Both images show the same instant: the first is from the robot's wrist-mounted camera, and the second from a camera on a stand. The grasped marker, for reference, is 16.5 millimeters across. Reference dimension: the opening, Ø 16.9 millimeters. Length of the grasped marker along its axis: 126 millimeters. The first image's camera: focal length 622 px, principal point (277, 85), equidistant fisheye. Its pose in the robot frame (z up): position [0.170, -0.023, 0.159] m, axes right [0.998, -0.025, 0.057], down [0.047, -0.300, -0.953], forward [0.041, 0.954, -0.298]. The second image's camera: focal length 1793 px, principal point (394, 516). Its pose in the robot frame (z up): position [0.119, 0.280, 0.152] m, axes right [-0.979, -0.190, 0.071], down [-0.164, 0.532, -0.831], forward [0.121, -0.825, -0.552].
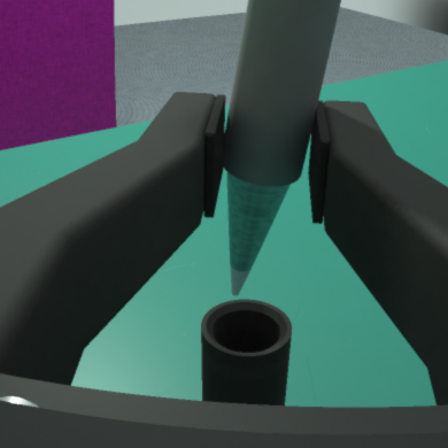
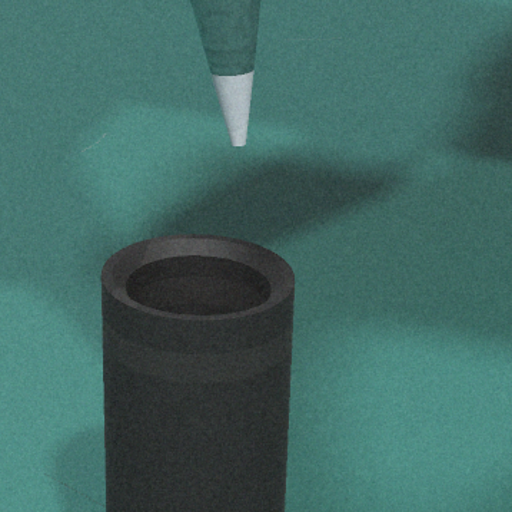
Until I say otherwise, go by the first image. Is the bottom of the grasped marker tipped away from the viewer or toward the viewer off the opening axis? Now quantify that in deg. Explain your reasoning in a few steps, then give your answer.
If it were straight, the grasped marker would be seen about 53° from end-on
It's seen about 50° from end-on
Its top leans 53 - 50 = 3° toward the viewer, so its bottom points away from the viewer
Answer: 3 deg away

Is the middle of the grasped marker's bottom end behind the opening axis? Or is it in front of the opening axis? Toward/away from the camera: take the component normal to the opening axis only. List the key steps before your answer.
The first image: bottom at (235, 293), opening at (246, 326)
The second image: bottom at (238, 144), opening at (198, 275)
Let g be the gap along the axis, d the offset away from the first image's camera, and s the offset to the right in the first image
s ≈ -2.9 mm
In the first image it looks 7.4 mm out along the axis: 0.77 g + 0.64 d + 0.01 s = 7.4
In the second image it looks 14.9 mm out along the axis: 0.9 g - 0.43 d + 0.12 s = 14.9
Solving: g = 14.3 mm, d = -5.6 mm
Answer: In front

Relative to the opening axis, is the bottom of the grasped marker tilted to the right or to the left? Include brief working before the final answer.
Bottom at (235, 293)
50 mm back along its center line: (276, 91)
If it were straight, that would be at (242, 82)
The difference has a component of 33.4 px to the right
At about 5.22 px/mm, that's 33.4 / 5.22 = 6.4 mm
Its top leans asin(6.4 / 50) = 7° that way, so its bottom points to the left
Answer: Left
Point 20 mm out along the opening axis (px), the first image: (249, 260)
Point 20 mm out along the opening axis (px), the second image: (200, 110)
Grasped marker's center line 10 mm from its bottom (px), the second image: (230, 56)
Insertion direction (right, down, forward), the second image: [-0.07, 0.83, 0.55]
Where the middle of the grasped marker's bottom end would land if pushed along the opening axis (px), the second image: (235, 258)
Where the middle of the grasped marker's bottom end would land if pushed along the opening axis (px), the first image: (233, 340)
